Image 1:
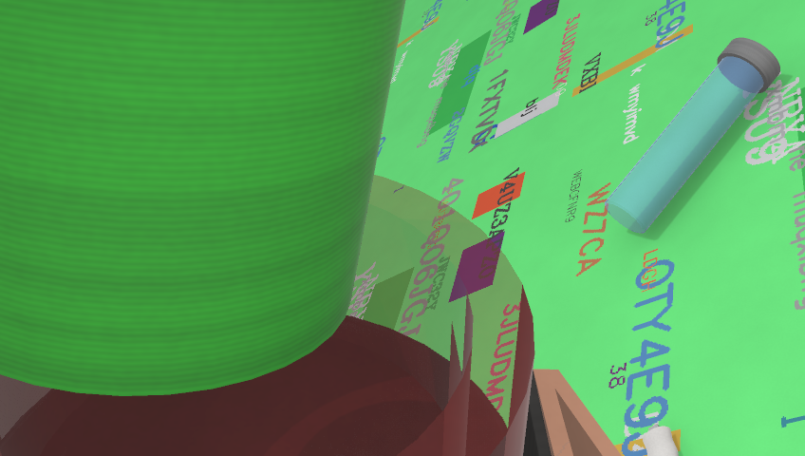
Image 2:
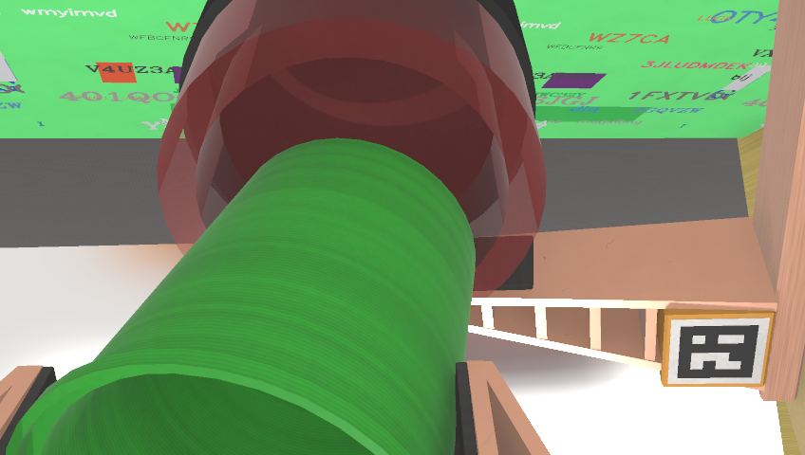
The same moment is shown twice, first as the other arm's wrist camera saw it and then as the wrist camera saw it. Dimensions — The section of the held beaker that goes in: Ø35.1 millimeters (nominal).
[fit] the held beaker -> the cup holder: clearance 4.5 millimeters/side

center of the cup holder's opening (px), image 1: (223, 316)
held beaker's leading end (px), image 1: (150, 274)
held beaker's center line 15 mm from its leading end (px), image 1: (152, 109)
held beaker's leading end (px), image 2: (352, 250)
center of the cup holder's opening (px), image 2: (352, 199)
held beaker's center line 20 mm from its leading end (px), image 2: (315, 336)
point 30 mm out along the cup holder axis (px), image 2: (342, 350)
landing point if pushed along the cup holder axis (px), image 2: (353, 234)
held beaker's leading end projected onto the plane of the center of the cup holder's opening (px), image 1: (157, 309)

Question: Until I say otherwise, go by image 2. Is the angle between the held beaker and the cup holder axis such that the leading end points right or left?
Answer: right

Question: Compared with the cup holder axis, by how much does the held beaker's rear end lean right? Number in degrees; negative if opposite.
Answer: -11.3

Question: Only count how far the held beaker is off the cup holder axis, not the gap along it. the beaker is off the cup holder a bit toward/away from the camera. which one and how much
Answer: away, 6.1 mm

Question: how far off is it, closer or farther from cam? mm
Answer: farther, 6.1 mm

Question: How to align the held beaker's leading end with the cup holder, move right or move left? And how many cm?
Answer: 0.05 cm left

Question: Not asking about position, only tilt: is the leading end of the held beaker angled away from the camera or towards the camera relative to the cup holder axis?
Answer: away

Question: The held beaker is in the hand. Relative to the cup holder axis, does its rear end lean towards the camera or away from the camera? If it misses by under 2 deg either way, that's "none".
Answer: towards
